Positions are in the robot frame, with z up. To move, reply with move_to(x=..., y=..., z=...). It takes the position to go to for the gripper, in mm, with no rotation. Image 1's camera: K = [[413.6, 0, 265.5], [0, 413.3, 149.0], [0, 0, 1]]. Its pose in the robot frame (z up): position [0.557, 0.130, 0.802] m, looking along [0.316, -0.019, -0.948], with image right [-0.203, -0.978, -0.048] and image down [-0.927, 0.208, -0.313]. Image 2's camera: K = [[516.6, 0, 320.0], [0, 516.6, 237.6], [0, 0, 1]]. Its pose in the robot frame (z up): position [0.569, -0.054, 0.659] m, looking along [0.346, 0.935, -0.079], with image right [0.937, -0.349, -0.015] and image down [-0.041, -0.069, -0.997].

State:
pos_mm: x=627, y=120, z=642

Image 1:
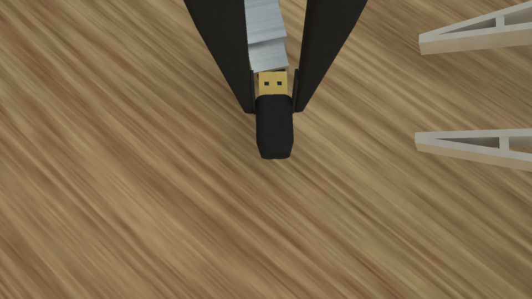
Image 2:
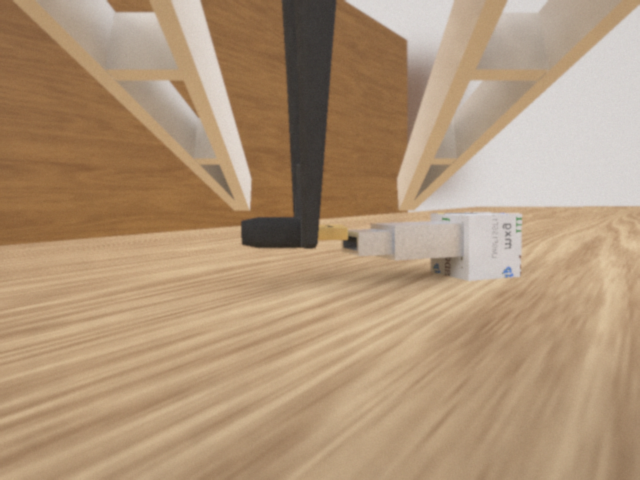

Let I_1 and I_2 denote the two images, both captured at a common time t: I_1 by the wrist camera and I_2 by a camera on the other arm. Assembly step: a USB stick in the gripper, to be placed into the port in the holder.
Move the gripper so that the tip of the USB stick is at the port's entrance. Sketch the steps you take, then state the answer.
Now at x=627, y=120, z=642
Move by x=2, y=0, z=-4
x: 627 + 2 = 629
y: 120 + 0 = 120
z: 642 - 4 = 638
So: move_to(x=629, y=120, z=638)
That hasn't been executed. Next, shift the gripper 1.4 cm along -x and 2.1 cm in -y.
move_to(x=613, y=99, z=642)
